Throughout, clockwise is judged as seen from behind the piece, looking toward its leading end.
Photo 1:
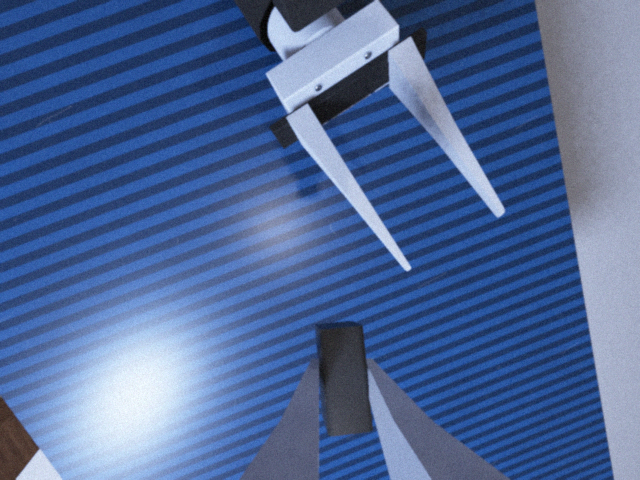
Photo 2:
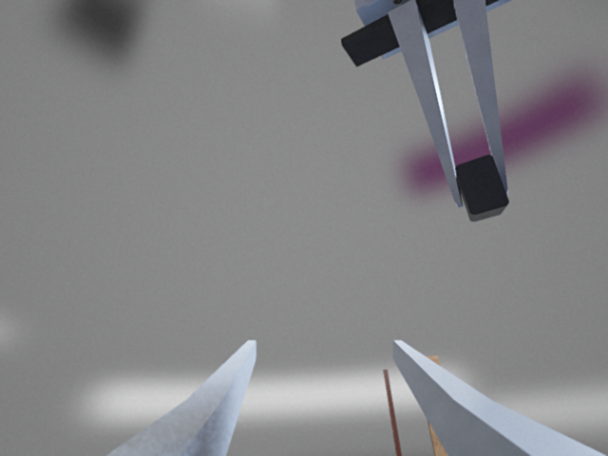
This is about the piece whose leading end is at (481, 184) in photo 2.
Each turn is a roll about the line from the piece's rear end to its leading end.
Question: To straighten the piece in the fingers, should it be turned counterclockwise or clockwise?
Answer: counterclockwise
